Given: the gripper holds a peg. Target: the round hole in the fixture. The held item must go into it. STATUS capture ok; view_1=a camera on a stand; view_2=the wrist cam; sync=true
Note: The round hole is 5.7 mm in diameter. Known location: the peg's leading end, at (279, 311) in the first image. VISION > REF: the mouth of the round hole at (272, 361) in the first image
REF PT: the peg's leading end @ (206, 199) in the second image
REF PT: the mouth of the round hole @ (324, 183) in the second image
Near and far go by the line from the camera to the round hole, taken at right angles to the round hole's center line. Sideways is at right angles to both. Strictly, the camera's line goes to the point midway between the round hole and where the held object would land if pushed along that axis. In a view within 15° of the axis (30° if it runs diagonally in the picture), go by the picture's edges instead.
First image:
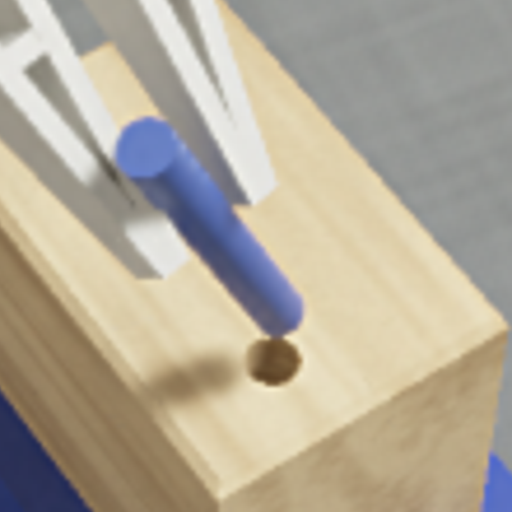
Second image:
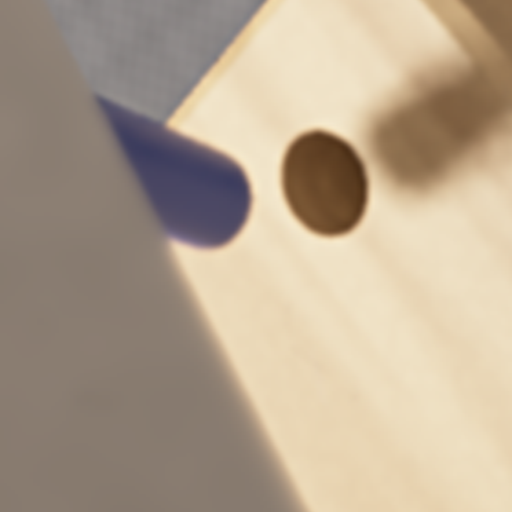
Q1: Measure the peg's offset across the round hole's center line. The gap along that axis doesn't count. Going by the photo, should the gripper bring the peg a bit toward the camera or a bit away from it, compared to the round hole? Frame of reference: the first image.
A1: A bit away from the camera, 1 mm.
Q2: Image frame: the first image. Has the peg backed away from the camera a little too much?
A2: No
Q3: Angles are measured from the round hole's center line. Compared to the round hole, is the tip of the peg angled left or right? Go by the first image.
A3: Right.
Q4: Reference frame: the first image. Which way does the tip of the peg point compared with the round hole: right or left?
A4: Right
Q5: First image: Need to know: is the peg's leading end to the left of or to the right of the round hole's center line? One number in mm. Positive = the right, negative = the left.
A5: 1
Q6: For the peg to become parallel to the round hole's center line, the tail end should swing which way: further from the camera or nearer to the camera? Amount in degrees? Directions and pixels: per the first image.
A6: further, 17°
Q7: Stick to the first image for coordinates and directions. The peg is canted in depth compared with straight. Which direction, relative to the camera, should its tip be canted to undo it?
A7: Toward the camera
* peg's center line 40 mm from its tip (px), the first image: (168, 175)
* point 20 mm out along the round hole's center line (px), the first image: (275, 244)
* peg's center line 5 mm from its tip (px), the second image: (166, 183)
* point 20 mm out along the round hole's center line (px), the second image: (97, 247)
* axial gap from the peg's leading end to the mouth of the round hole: 10 mm
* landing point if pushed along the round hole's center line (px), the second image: (313, 169)
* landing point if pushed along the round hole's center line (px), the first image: (277, 367)
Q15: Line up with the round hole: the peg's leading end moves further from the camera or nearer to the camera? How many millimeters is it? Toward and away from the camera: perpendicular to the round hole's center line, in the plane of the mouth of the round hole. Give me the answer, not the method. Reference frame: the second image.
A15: 0 mm
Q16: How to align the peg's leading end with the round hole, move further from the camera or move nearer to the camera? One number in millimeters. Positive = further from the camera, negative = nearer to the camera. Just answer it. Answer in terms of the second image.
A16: 0
